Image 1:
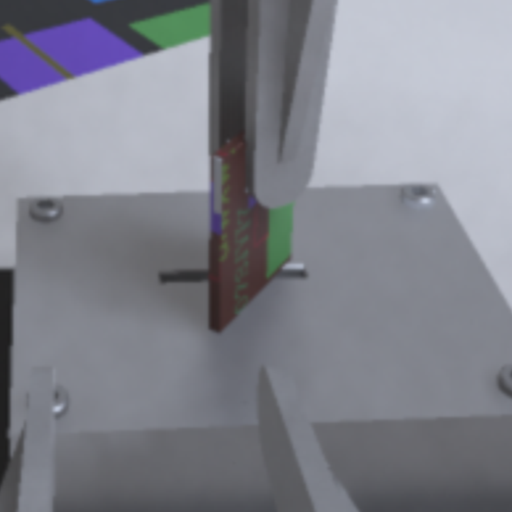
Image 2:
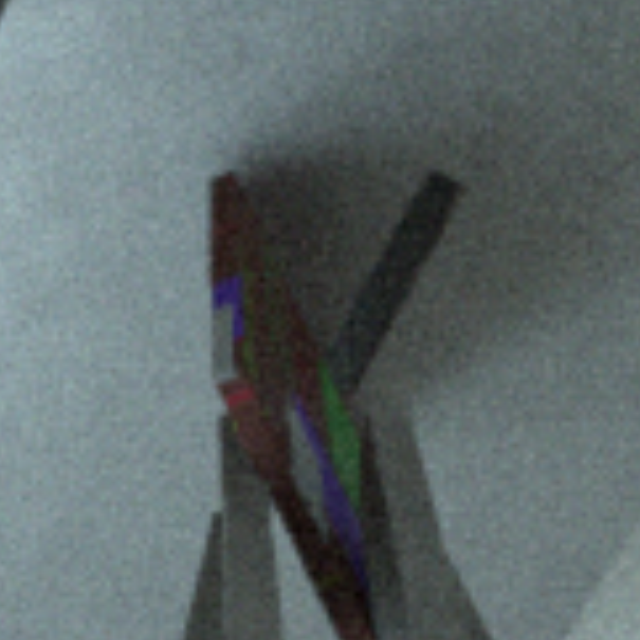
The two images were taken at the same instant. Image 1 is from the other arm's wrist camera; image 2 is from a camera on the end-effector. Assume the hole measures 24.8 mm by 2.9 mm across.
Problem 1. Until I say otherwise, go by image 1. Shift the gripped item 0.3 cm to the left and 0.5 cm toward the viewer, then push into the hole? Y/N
No. That move goes the wrong way. Roll the gripped item 51° clockwise, as seen from its tail end. Shift the gripped item 0.3 cm to the left and 0.5 cm away from the viewer. Then guide it straight in.
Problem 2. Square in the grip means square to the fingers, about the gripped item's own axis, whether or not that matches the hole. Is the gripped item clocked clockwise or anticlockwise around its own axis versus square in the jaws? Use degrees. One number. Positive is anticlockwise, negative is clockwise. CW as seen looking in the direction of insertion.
24
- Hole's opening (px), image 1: [232, 274]
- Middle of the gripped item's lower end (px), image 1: [251, 293]
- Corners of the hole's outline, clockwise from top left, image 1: [159, 271], [302, 266], [306, 276], [161, 281]
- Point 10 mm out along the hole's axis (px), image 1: [235, 226]
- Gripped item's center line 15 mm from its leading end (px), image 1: [253, 218]
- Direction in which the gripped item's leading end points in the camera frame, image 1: [0.04, 0.90, 0.43]
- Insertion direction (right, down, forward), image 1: [0.02, 0.89, 0.46]
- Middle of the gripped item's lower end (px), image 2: [286, 312]
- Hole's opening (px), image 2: [368, 319]
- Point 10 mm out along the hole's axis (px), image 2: [375, 382]
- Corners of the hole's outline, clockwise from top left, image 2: [429, 172], [463, 189], [310, 461], [277, 445]
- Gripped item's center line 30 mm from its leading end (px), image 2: [308, 526]
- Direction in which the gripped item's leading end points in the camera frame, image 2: [0.01, -0.22, 0.98]
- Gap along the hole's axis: 0.0 cm
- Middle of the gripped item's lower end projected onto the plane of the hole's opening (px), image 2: [286, 310]
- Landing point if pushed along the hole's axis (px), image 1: [251, 295]
